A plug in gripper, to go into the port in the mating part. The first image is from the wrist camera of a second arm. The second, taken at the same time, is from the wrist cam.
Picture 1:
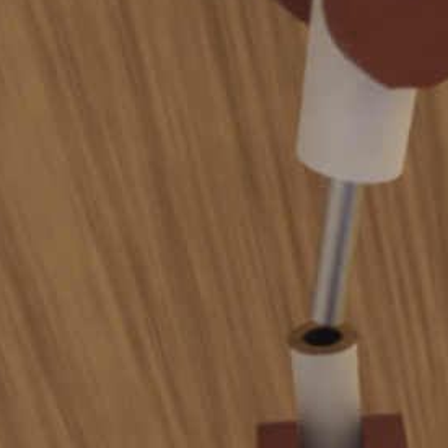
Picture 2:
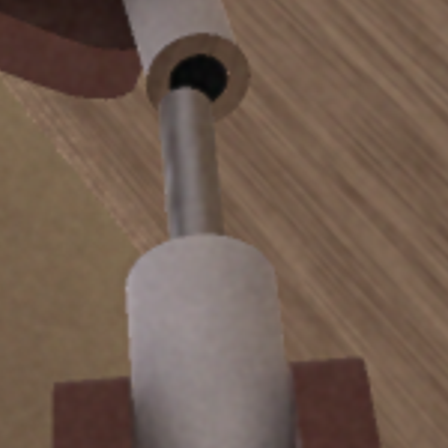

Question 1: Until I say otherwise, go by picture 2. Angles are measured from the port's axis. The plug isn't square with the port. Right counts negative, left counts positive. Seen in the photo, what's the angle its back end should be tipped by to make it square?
-9°

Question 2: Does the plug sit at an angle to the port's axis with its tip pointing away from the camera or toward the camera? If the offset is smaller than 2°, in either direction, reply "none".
toward

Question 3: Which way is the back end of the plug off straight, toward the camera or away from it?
Away from the camera, by 8°.
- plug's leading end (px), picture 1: [326, 320]
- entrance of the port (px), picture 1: [322, 337]
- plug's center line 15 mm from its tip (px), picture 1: [345, 189]
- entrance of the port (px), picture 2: [198, 80]
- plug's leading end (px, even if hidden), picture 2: [184, 103]
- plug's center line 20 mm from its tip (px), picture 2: [203, 308]
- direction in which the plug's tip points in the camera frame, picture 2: [-0.11, -0.84, 0.53]
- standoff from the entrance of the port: 3 mm
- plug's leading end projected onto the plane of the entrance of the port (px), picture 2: [177, 82]
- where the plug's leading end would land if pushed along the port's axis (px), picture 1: [328, 343]

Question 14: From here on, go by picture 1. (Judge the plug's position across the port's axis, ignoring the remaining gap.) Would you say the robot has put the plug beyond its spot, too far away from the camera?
No

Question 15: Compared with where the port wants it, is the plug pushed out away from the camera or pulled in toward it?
Pulled in
